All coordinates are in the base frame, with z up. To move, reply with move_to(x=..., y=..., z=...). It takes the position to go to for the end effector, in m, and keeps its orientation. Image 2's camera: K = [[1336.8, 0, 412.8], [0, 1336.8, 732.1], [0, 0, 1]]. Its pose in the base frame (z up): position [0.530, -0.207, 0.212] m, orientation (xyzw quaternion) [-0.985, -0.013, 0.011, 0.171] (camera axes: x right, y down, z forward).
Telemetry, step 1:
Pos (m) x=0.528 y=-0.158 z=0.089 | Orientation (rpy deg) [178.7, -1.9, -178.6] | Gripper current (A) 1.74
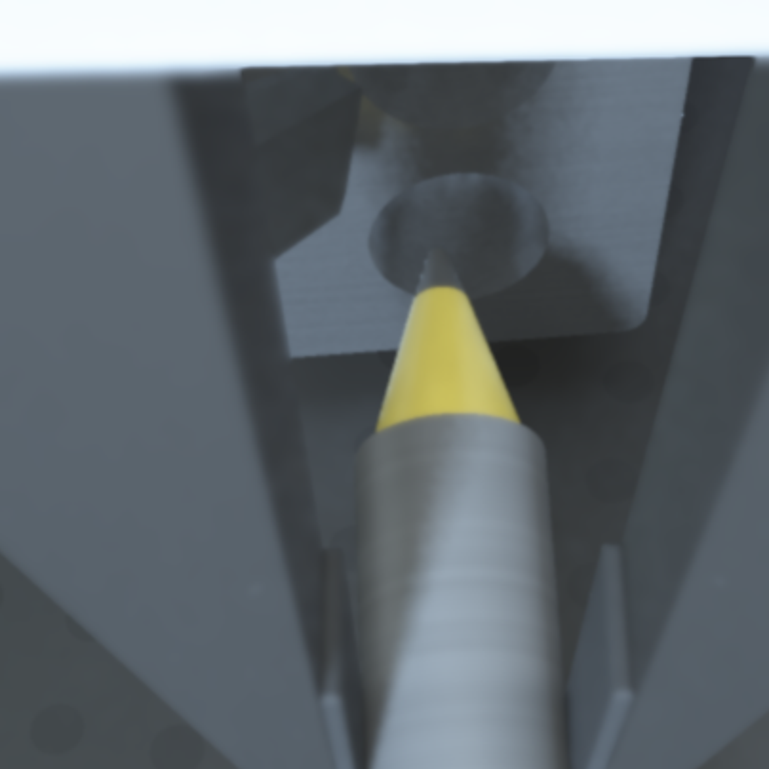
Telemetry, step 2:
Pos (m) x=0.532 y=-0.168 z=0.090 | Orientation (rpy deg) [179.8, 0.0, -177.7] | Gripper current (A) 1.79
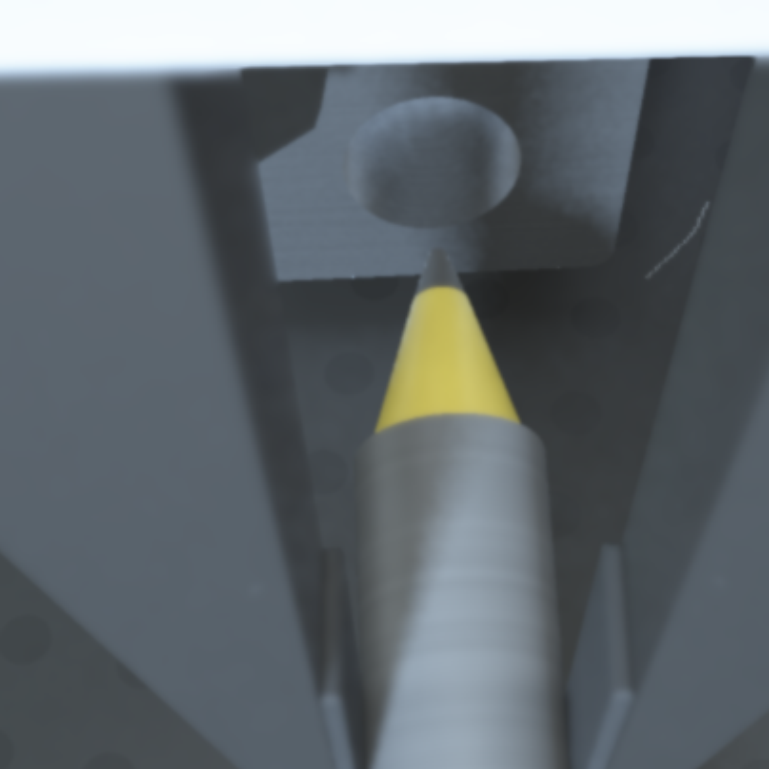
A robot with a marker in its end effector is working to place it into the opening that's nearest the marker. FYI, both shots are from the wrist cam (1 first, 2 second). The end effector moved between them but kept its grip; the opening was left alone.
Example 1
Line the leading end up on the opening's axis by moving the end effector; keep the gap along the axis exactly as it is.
move_to(x=0.532, y=-0.168, z=0.084)
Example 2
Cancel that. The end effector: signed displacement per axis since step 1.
x=0.004 y=-0.010 z=0.001
